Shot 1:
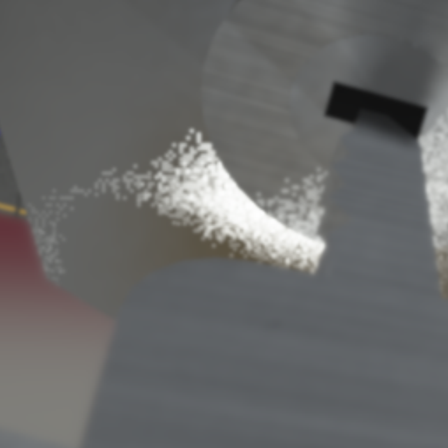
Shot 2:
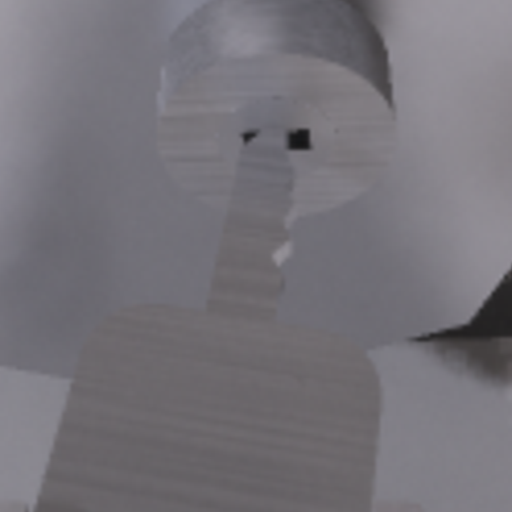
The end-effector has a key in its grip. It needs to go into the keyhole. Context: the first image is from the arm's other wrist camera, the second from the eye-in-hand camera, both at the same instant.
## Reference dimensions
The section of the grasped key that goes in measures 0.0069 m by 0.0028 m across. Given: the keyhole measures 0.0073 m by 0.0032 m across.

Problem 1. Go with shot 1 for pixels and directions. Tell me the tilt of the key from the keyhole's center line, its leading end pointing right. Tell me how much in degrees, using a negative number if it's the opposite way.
-10
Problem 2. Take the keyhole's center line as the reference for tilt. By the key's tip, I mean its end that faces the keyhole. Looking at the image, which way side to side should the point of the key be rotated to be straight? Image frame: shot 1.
Right
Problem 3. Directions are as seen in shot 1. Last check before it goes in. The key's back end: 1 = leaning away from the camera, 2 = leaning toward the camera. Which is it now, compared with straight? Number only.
2
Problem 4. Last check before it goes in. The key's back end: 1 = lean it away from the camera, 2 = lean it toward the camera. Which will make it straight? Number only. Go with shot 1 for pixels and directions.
1
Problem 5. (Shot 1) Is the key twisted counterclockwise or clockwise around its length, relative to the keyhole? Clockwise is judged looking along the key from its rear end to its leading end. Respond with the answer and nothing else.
Clockwise
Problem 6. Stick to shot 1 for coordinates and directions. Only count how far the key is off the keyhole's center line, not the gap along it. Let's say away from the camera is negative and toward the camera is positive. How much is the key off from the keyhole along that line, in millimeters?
-1 mm
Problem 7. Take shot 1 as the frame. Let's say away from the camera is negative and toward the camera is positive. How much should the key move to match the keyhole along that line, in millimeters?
+1 mm
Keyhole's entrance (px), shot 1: [376, 111]
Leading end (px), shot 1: [368, 128]
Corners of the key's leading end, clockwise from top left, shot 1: [360, 109], [387, 115], [375, 147], [349, 140]
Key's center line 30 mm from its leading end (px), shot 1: [382, 418]
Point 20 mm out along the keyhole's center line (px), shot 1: [319, 286]
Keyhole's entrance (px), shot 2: [276, 140]
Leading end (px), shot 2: [278, 135]
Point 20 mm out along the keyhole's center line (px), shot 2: [279, 303]
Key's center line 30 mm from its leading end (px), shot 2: [224, 412]
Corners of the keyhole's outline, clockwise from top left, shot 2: [242, 131], [309, 129], [310, 149], [244, 151]
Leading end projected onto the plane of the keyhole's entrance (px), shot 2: [278, 132]
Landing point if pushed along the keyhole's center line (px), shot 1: [369, 125]
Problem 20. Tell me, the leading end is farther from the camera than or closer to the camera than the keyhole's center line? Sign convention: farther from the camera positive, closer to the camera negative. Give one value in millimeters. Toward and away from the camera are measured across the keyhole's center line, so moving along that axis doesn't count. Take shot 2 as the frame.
-1
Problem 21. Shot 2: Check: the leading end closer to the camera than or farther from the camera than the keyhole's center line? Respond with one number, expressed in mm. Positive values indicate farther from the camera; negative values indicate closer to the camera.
-1
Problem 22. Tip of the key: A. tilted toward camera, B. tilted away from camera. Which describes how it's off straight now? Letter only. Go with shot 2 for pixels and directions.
A
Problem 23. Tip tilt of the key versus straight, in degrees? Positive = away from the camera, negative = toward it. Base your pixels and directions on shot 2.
-6°
